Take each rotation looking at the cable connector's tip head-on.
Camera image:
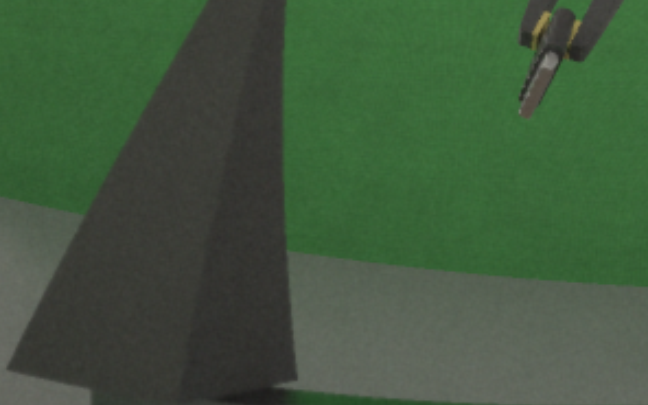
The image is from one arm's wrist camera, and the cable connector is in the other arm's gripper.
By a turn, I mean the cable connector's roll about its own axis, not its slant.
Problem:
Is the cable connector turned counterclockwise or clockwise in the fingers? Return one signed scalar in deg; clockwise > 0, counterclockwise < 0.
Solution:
14
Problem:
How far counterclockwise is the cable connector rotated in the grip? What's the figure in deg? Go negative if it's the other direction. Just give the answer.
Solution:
-14
